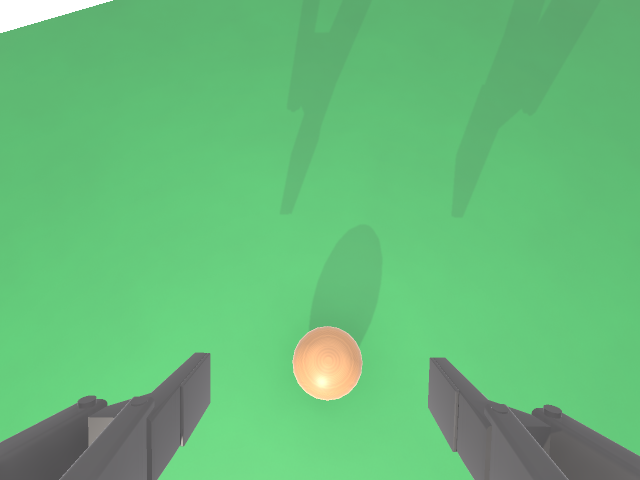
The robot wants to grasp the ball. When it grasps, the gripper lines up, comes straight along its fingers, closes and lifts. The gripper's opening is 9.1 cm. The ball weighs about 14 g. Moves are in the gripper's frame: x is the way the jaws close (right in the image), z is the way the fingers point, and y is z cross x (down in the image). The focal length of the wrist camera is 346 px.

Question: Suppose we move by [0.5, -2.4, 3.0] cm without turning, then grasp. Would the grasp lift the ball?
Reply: No.

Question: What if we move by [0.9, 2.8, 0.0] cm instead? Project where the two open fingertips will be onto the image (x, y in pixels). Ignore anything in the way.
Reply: [232, 442] and [448, 446]

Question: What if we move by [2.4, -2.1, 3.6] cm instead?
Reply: [279, 306] and [455, 310]
